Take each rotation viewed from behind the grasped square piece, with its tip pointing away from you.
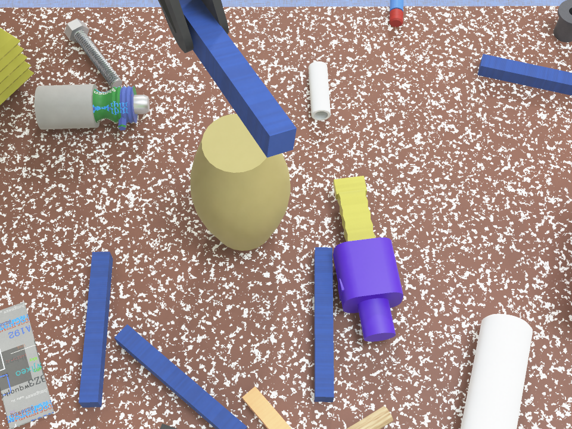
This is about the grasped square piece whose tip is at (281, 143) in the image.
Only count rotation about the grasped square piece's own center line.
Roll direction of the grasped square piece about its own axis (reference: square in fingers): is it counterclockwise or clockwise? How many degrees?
Counterclockwise, 14°
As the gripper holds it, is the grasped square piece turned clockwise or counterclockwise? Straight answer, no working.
Counterclockwise
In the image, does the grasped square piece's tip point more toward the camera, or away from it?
Toward
